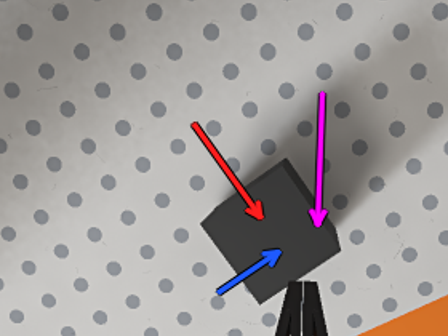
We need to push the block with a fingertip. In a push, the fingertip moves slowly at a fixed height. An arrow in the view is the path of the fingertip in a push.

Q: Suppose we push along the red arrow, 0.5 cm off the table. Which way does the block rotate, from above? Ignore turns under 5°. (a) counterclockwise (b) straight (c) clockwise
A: a

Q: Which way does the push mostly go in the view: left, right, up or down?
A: down

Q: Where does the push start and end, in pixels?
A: From [194, 124] to [260, 216]
